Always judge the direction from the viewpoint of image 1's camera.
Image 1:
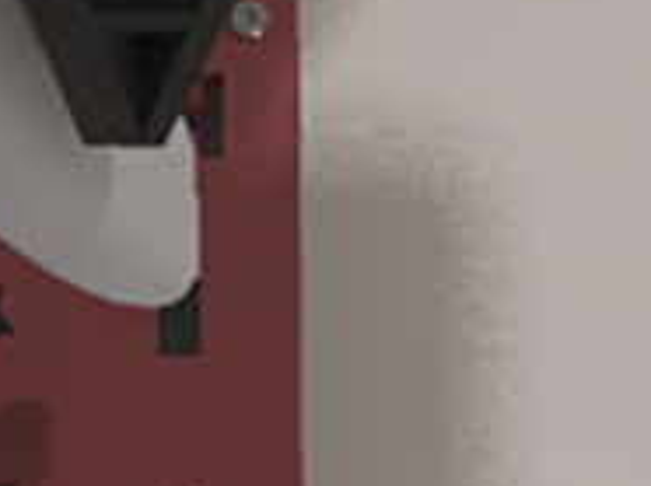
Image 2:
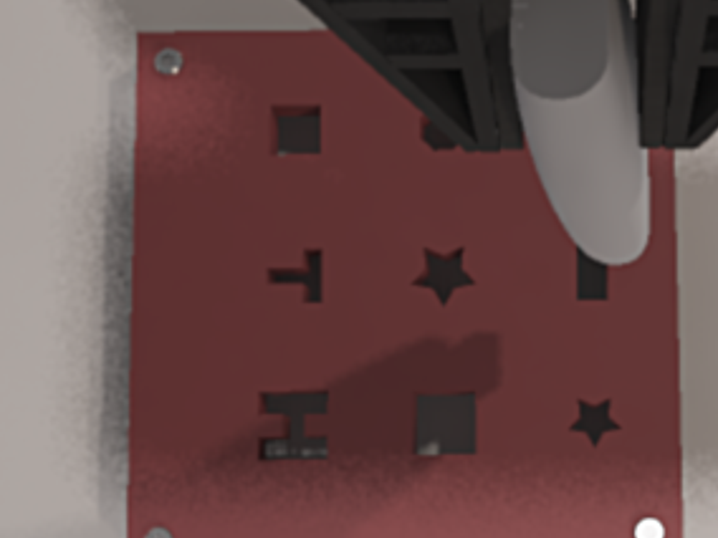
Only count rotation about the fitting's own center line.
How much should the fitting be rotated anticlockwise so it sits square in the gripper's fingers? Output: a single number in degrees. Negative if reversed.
0
